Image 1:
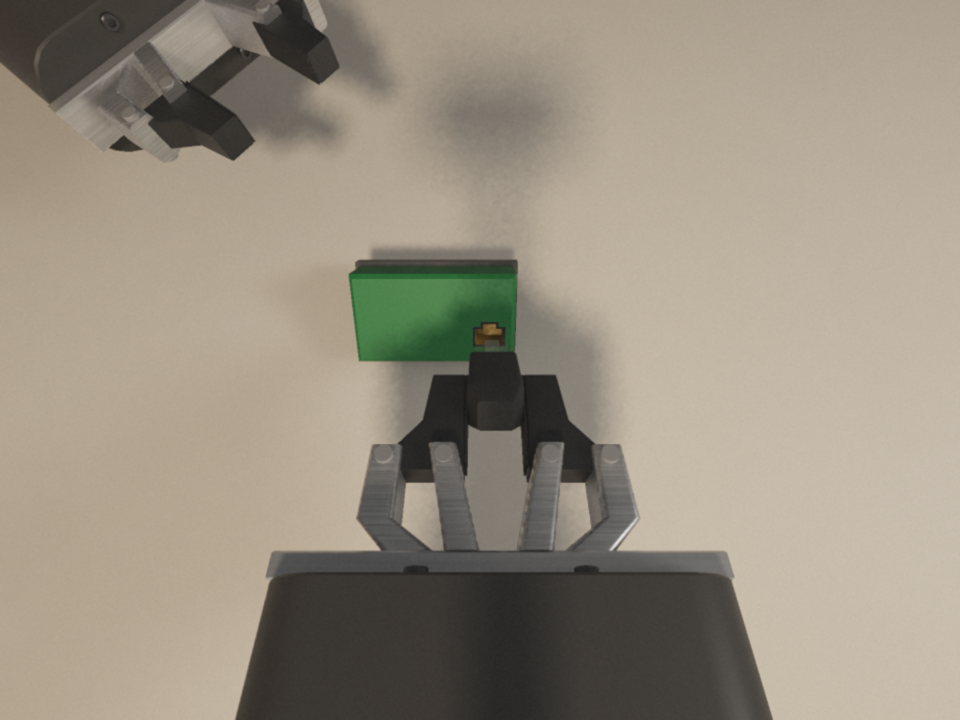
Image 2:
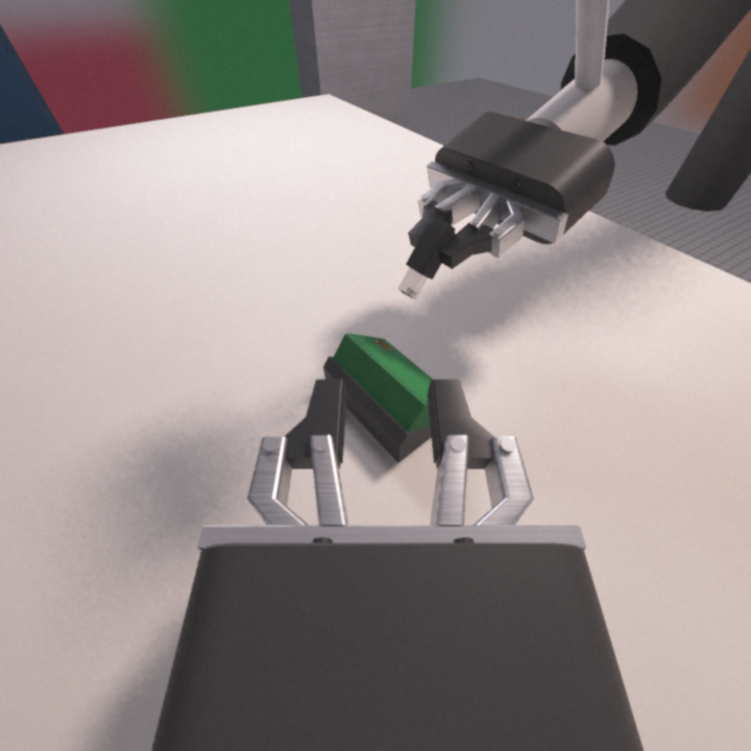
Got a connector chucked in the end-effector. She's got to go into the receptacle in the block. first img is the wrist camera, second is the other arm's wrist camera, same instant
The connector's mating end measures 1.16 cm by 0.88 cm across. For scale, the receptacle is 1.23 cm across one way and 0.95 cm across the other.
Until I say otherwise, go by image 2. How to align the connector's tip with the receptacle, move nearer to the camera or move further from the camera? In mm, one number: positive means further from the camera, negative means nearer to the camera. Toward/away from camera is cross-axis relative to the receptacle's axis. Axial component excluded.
4.8
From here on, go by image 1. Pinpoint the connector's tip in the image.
[491, 353]
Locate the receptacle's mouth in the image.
[489, 336]
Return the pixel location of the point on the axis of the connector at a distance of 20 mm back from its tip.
[493, 376]
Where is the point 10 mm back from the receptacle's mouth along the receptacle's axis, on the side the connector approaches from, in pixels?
[489, 344]
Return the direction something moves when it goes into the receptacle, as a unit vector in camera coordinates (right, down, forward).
[0.00, -0.39, 0.92]
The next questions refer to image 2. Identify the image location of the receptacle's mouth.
[384, 344]
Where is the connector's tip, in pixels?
[406, 294]
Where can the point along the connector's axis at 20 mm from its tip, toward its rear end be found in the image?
[423, 264]
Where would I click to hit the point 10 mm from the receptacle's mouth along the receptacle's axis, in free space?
[391, 332]
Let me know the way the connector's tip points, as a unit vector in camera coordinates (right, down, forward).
[-0.47, 0.81, 0.36]
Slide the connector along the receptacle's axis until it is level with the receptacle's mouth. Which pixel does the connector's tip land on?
[378, 344]
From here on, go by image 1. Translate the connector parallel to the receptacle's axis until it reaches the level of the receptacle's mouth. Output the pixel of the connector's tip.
[489, 324]
